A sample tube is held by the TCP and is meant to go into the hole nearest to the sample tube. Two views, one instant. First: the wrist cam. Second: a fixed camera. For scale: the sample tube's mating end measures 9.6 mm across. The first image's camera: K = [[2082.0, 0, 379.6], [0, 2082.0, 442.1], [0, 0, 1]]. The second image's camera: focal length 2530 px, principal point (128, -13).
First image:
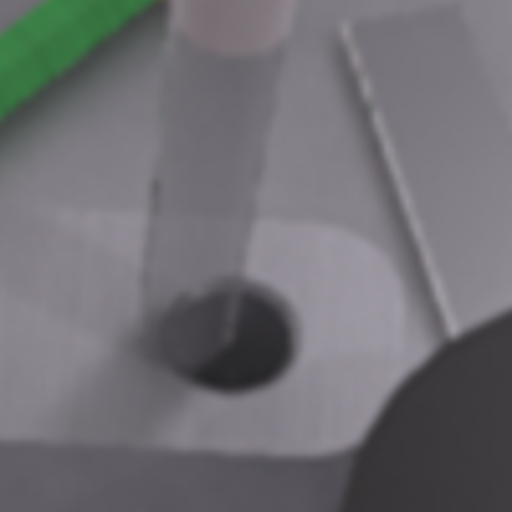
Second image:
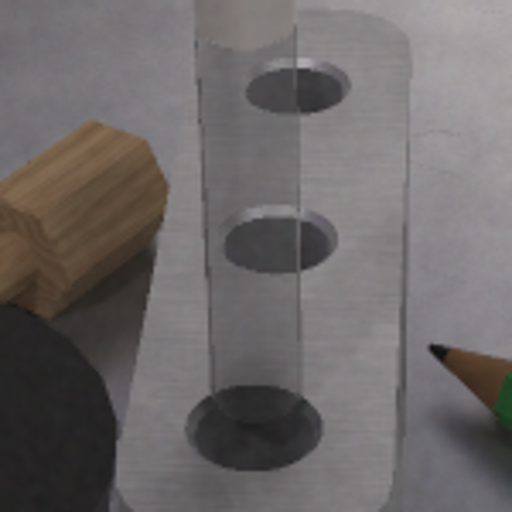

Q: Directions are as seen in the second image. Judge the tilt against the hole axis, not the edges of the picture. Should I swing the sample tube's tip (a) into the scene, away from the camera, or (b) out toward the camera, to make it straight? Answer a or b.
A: b
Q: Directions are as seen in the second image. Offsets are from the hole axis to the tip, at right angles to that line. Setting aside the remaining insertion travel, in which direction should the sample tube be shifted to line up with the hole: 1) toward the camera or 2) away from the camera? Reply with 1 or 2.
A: 1
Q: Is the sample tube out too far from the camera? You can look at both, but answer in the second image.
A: Yes
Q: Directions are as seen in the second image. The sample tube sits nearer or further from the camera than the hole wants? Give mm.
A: Further, 5 mm.
